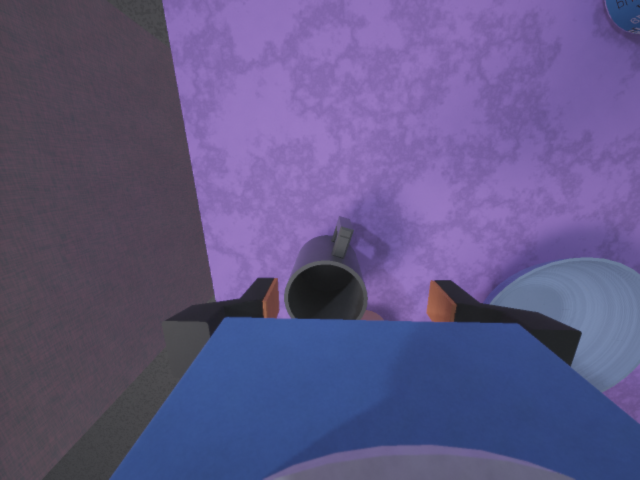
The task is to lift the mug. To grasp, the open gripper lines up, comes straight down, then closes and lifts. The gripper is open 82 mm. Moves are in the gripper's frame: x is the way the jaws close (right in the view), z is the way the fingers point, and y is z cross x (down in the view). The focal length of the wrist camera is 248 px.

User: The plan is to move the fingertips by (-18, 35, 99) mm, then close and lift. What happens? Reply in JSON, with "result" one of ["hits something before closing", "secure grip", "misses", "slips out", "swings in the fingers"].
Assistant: {"result": "secure grip"}

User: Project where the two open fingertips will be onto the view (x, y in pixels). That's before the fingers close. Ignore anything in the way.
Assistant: (282, 276) and (366, 278)

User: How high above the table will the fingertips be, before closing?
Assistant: 56 mm

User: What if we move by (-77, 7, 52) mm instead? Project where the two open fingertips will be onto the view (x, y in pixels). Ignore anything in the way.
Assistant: (194, 268) and (299, 269)

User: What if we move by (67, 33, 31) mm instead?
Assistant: (384, 315) and (503, 318)
